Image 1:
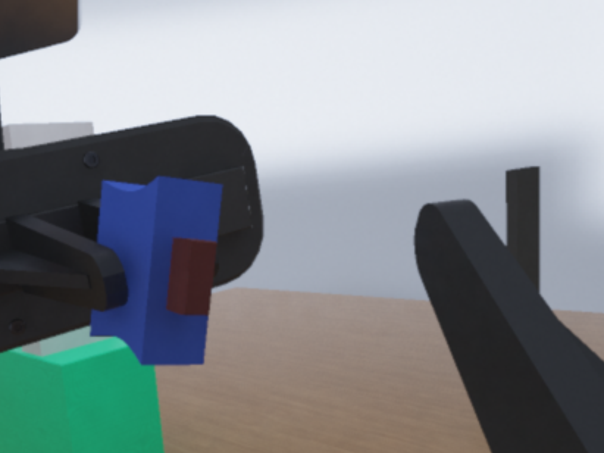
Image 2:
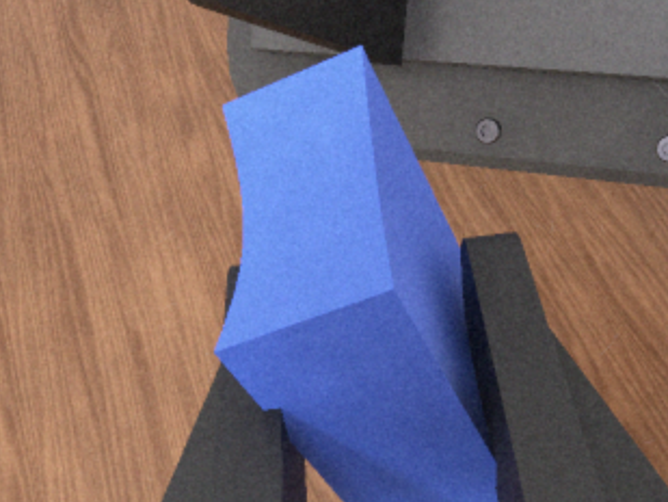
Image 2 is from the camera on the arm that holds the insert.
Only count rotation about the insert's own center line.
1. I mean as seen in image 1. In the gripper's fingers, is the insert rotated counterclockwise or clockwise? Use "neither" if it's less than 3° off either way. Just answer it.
clockwise

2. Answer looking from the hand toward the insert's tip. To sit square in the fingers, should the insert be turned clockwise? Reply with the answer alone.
yes
